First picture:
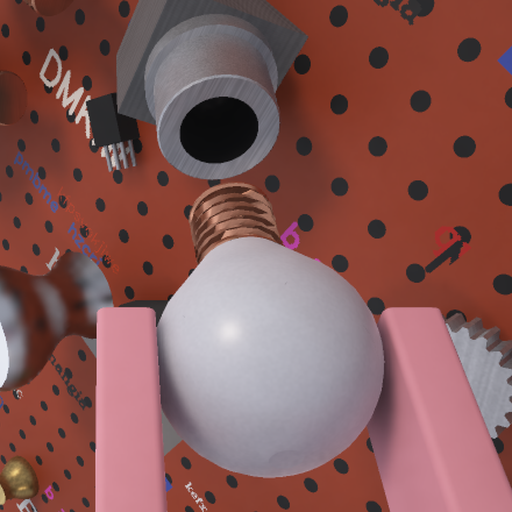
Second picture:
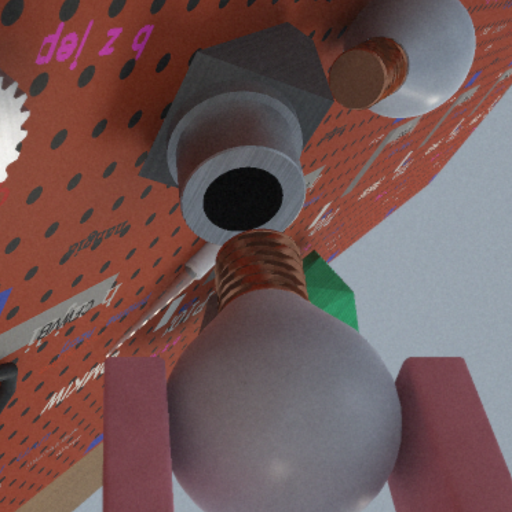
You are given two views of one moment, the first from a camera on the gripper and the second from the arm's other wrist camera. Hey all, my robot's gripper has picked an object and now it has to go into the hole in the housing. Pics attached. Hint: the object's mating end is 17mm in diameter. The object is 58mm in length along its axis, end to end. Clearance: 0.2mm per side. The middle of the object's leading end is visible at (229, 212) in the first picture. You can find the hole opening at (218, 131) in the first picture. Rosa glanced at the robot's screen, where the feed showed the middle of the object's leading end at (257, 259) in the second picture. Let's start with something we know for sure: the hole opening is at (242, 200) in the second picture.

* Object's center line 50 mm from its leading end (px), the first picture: (276, 416)
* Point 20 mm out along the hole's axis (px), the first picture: (228, 188)
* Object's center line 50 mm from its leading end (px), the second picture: (284, 478)
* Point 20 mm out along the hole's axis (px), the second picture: (253, 262)
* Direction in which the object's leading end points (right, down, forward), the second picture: [0.04, -0.76, 0.65]
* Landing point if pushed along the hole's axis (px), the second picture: (244, 187)
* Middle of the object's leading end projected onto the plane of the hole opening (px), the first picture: (217, 144)

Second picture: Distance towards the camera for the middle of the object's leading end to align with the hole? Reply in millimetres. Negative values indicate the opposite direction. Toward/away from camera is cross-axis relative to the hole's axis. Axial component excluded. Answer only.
-3.5

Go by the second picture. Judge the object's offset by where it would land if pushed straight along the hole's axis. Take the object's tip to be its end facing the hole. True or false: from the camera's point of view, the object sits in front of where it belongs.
True

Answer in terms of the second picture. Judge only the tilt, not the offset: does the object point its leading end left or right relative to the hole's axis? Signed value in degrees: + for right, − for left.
2

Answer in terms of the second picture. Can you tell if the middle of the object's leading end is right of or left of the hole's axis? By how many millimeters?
Right, 0.8 mm
